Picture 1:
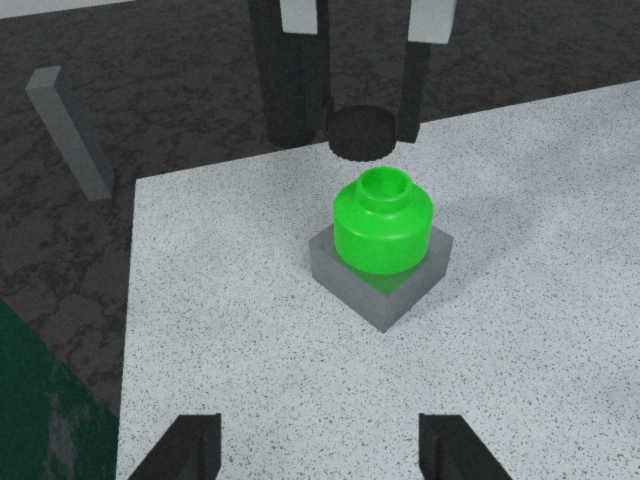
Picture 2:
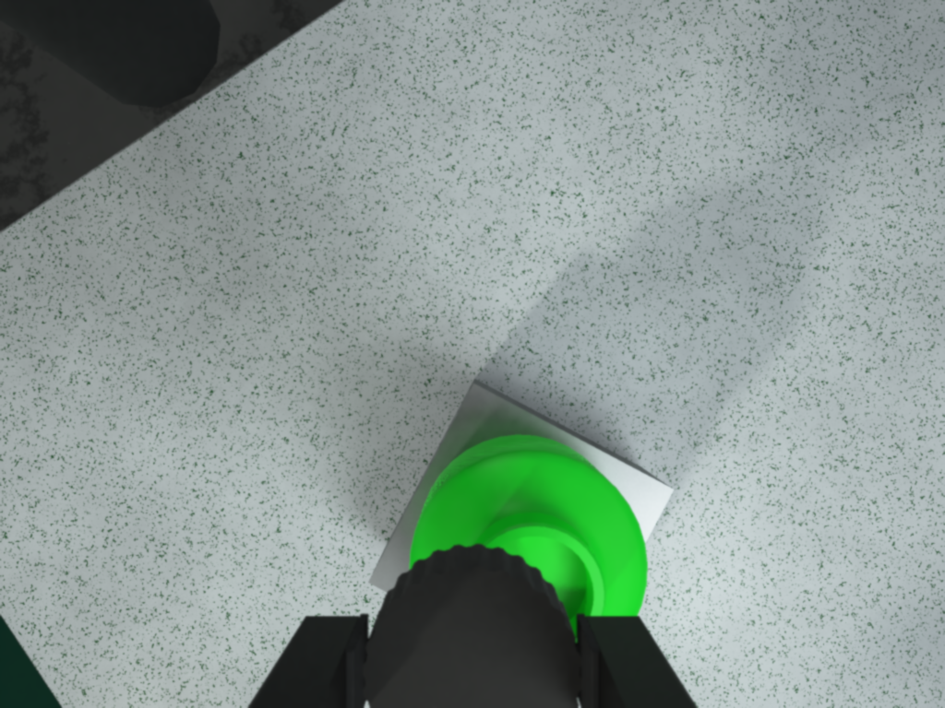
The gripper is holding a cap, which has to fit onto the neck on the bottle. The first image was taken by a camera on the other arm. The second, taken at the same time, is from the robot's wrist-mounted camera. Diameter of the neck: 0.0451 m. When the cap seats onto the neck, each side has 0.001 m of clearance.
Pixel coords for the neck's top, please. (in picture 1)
(384, 182)
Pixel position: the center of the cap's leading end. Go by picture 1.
(362, 142)
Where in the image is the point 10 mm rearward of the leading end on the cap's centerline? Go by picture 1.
(362, 131)
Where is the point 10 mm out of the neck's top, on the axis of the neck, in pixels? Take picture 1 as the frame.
(385, 172)
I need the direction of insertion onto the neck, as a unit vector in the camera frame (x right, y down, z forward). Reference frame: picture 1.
[0.05, 0.70, 0.71]
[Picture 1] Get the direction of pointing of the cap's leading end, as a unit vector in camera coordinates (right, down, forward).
[0.05, 0.70, 0.71]
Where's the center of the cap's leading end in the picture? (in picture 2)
(472, 641)
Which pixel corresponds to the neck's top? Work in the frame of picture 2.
(534, 595)
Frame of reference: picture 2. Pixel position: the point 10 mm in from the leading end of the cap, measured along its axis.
(472, 660)
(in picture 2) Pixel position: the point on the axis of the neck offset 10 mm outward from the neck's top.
(537, 608)
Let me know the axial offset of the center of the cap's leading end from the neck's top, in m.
0.0336 m
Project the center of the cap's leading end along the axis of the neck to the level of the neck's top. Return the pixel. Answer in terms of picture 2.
(473, 593)
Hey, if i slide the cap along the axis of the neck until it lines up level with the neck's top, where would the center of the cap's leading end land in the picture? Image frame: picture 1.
(361, 178)
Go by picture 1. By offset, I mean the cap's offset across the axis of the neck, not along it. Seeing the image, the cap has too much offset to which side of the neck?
The left
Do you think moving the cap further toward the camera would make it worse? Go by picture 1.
No
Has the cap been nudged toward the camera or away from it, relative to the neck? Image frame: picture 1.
Away from it
